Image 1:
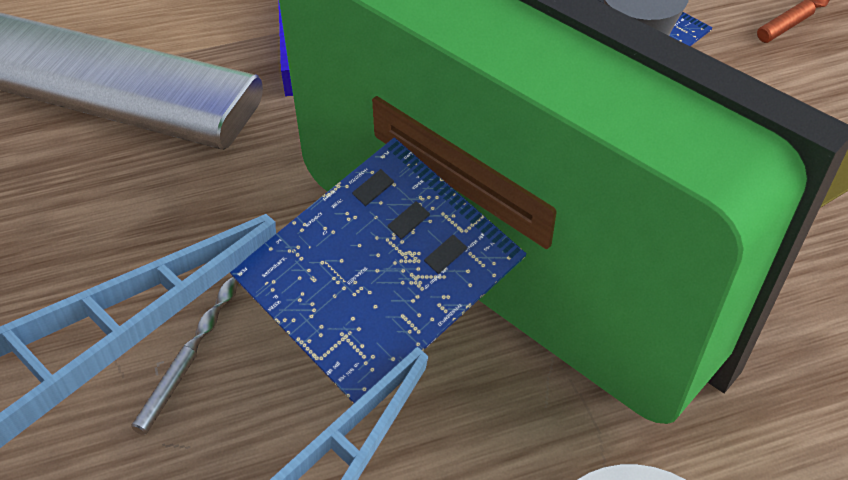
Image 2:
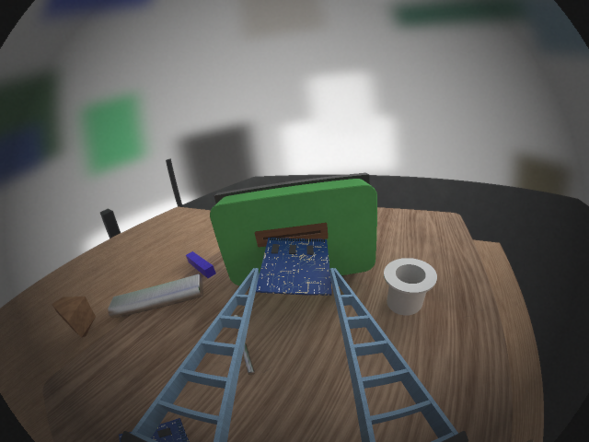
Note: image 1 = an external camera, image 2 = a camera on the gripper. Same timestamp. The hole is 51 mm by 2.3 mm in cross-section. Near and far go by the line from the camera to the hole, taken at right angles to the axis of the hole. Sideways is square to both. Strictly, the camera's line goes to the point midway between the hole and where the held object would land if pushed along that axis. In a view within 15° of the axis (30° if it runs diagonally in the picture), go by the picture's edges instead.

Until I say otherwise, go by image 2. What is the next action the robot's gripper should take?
Tilt the grasped object's back end 3° right and 11° toward the camera, pivoting on its leading end. Roll it 8° counterclockwise, as seen from its back end. Shift the grasped object 5.2 mm left and 0.8 mm toward the camera. Then guide it straight in.
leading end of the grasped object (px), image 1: (458, 194)
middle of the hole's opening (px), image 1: (457, 171)
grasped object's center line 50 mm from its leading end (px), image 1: (317, 316)
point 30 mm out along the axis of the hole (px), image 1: (379, 233)
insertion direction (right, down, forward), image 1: [0.68, -0.57, 0.47]
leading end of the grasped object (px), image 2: (297, 239)
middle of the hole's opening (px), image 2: (291, 235)
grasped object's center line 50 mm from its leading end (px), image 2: (294, 284)
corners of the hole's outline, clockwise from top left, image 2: (262, 237), (320, 230), (320, 233), (263, 240)
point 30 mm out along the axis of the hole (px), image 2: (291, 253)
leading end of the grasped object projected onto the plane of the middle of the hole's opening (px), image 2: (297, 236)
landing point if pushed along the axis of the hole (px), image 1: (471, 184)

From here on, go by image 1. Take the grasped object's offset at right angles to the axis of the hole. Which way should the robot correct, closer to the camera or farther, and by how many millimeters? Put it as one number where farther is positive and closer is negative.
+1.3 mm

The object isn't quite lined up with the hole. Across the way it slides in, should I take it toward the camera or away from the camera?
away

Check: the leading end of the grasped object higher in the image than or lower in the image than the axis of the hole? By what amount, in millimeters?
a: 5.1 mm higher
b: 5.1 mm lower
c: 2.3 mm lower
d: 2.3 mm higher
b

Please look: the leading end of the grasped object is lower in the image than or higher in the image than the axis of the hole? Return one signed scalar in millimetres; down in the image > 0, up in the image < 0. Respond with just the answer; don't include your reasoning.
5.1
